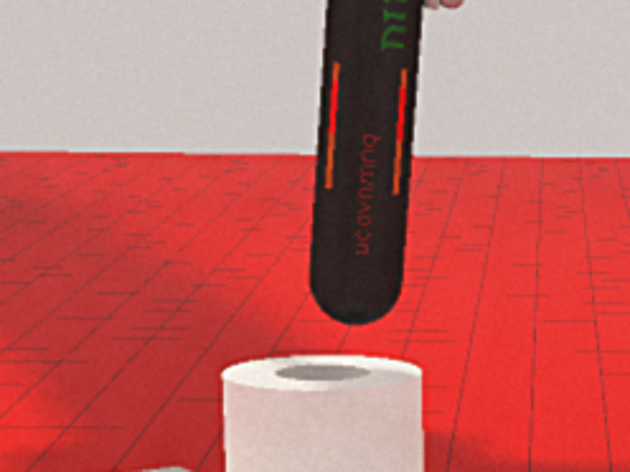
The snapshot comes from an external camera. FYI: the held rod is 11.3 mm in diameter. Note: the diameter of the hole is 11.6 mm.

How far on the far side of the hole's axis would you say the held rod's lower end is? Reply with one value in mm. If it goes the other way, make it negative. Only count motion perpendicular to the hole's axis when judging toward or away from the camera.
0.5
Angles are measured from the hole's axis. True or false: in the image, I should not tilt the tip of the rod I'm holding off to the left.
True
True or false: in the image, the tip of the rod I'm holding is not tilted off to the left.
False
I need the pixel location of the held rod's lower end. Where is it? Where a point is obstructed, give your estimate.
(352, 324)
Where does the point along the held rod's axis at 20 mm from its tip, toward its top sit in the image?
(364, 159)
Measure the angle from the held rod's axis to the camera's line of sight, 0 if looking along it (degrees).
82
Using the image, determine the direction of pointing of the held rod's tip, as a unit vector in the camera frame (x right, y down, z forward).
[-0.11, 0.97, 0.22]
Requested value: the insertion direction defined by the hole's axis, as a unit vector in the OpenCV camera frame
[-0.02, 0.97, 0.25]
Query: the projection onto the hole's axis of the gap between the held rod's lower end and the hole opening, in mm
5.8
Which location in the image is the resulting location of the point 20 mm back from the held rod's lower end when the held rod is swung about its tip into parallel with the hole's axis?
(348, 158)
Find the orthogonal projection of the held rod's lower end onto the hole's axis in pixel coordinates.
(321, 325)
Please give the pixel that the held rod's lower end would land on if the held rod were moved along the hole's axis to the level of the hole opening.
(353, 371)
